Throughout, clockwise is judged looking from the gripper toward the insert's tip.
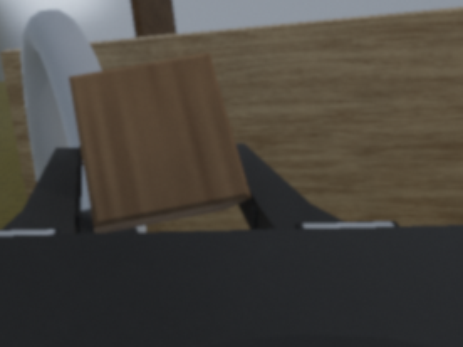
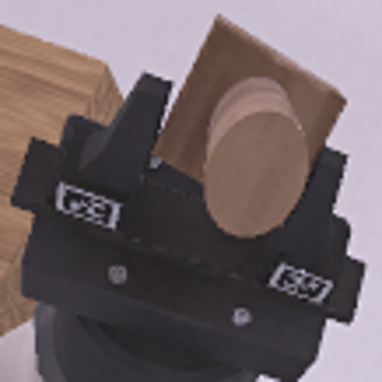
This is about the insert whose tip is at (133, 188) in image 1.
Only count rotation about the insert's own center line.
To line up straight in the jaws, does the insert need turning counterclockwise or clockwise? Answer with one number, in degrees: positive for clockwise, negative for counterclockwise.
9
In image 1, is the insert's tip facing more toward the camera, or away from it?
Away
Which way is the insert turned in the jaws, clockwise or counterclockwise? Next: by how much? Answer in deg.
9 degrees counterclockwise
